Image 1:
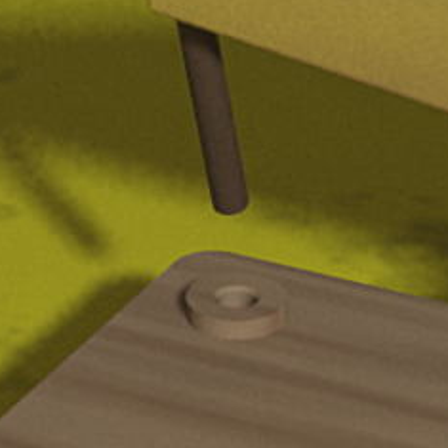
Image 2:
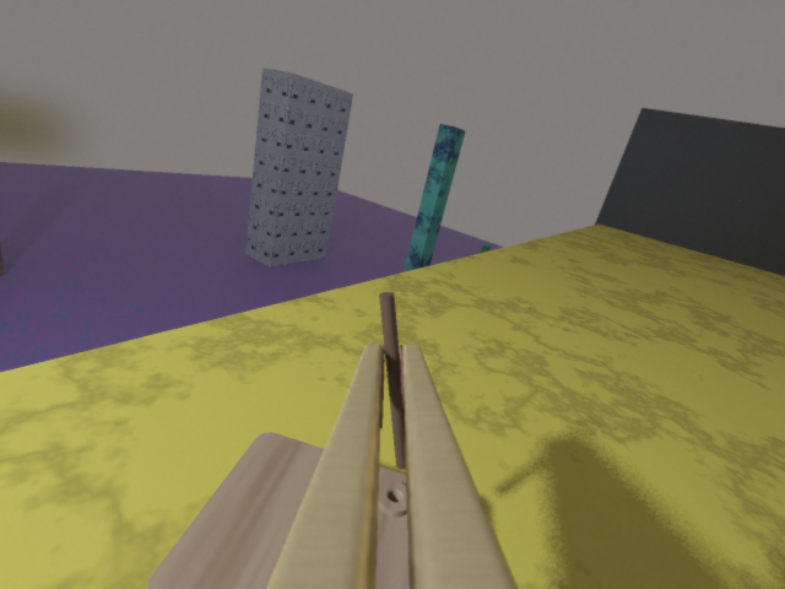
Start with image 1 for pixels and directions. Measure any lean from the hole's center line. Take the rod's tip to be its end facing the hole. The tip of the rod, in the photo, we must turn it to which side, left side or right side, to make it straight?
left

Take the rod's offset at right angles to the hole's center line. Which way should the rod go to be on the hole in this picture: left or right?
right

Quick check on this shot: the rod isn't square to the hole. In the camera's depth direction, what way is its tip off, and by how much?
Away from the camera, 16°
